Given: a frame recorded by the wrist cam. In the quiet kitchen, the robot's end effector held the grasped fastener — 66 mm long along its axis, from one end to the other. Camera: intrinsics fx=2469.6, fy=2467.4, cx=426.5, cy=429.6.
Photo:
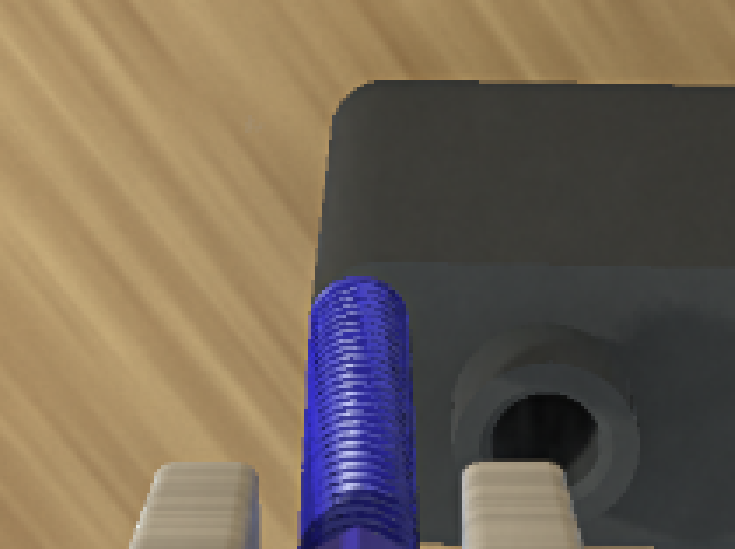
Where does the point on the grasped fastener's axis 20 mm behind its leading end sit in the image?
[359, 407]
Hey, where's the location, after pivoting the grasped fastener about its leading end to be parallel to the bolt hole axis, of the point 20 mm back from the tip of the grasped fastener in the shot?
[354, 404]
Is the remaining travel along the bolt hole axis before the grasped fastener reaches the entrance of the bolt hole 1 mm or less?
No
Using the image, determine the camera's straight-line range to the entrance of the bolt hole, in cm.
25.8 cm
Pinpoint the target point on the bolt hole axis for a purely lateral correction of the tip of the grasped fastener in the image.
[550, 485]
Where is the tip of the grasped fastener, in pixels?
[359, 319]
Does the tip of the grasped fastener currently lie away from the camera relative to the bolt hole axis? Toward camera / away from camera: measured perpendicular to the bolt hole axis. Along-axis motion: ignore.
No
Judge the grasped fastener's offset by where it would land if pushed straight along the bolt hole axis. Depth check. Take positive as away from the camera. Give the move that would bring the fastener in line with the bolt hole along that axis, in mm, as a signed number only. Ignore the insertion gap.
+19
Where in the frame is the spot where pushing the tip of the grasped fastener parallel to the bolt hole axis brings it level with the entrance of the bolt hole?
[361, 286]
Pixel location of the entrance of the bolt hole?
[546, 448]
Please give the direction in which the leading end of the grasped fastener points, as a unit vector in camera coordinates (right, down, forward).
[-0.02, -0.44, 0.90]
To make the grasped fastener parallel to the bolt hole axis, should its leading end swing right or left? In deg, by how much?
1° right
